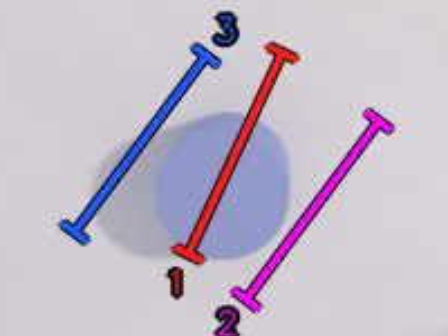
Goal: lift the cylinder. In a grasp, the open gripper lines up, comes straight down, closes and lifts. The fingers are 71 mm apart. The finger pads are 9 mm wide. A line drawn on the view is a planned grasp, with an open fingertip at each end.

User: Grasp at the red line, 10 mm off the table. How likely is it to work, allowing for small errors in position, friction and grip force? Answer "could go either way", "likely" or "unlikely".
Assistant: likely
